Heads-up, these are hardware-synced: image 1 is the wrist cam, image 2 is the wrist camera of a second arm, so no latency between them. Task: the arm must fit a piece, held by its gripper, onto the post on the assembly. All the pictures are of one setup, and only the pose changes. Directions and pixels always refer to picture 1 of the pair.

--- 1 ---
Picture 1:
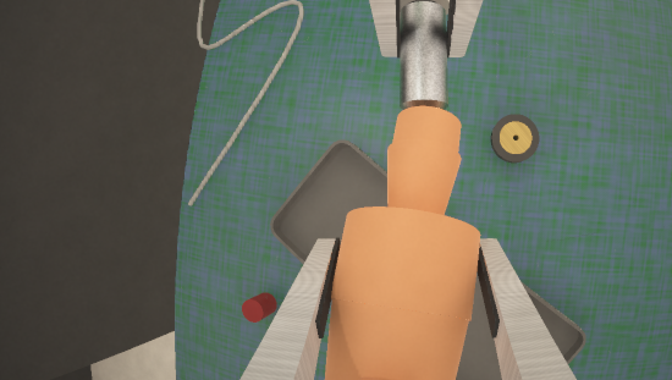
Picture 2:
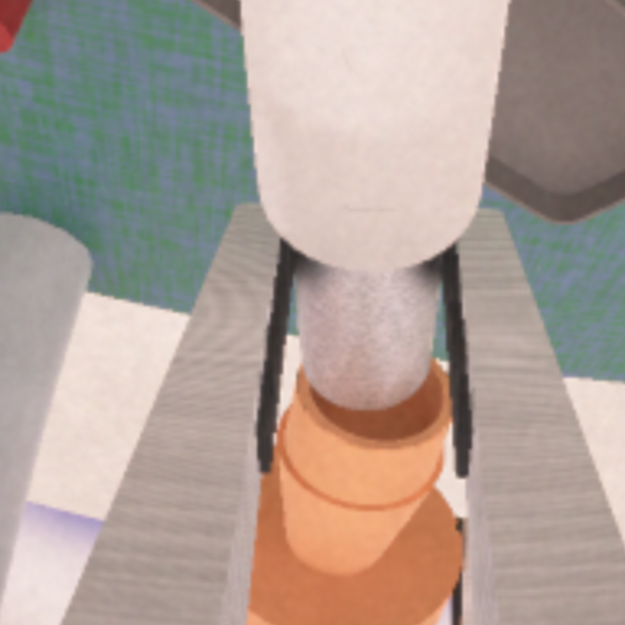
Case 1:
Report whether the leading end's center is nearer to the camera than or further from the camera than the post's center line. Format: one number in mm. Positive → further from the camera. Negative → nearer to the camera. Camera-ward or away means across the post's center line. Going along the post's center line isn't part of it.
-2.2
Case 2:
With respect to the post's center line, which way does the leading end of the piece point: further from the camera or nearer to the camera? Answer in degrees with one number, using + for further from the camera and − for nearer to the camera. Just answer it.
16.3

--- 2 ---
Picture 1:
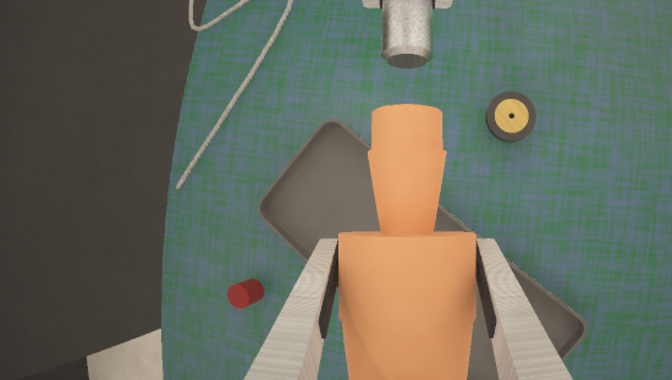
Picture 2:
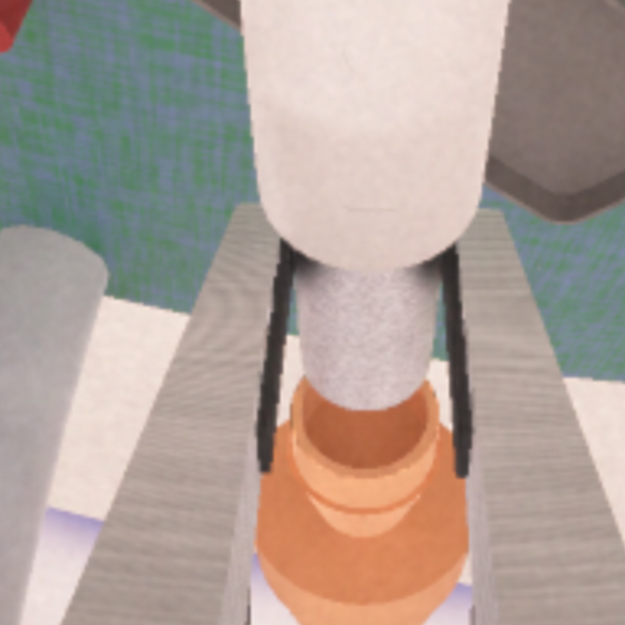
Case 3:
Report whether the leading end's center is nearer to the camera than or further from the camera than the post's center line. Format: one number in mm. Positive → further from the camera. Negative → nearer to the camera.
0.0
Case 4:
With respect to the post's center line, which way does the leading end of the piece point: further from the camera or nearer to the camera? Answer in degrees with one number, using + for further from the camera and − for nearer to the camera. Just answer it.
0.0

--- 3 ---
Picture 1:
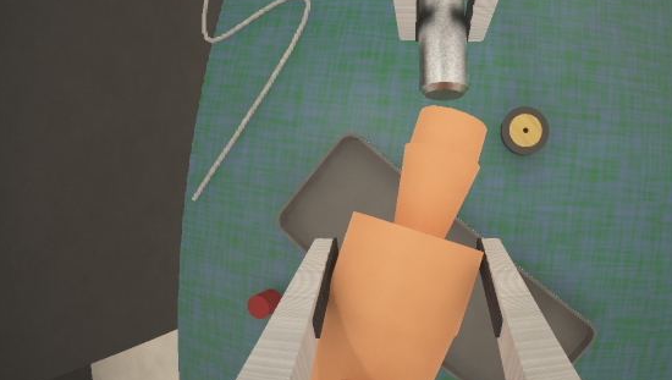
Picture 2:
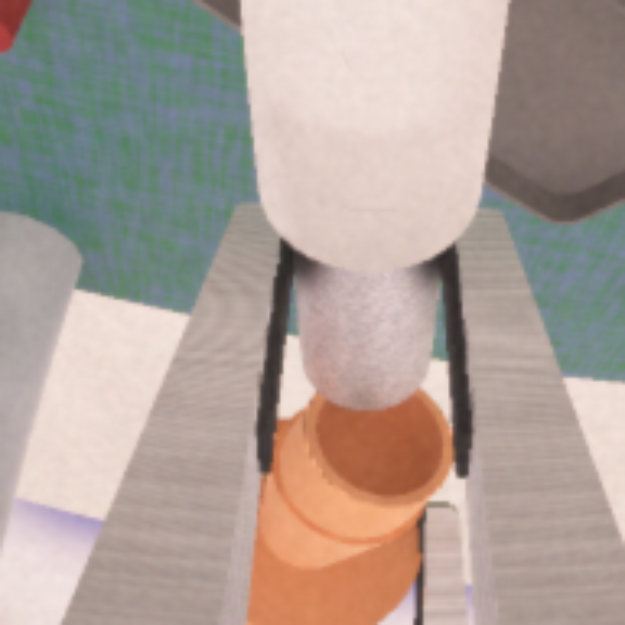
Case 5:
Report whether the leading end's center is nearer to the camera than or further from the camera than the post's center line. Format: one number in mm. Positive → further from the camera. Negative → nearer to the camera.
-6.8
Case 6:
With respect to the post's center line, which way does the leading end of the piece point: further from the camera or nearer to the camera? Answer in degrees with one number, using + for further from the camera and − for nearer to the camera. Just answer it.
5.3

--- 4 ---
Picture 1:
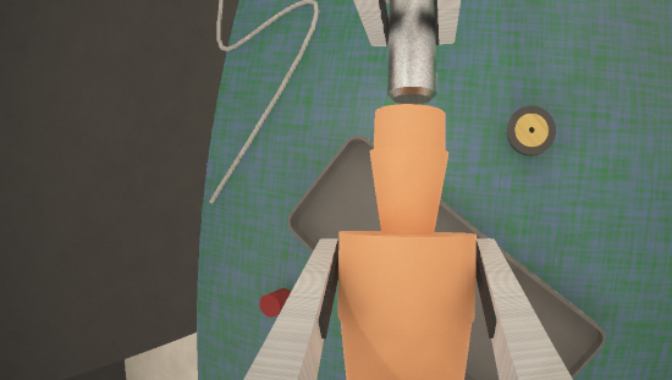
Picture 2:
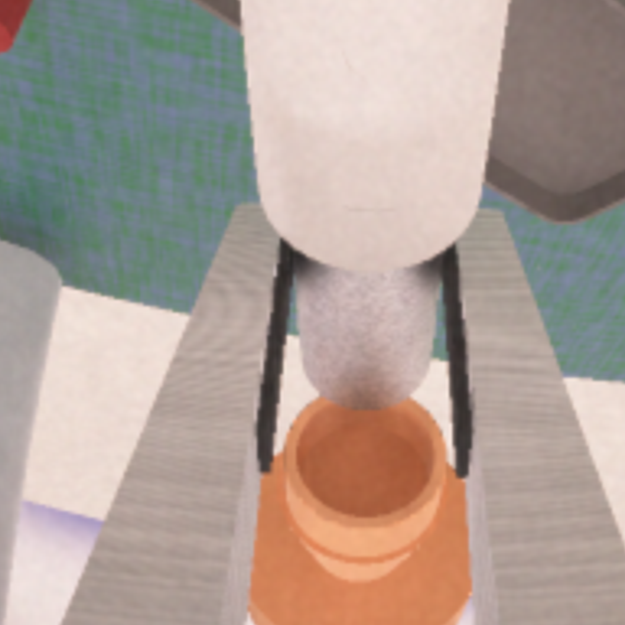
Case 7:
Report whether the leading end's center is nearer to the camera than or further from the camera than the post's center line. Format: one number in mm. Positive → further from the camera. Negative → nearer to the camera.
-11.3
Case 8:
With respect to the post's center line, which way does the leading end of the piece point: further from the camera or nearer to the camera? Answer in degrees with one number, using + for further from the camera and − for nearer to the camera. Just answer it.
0.1
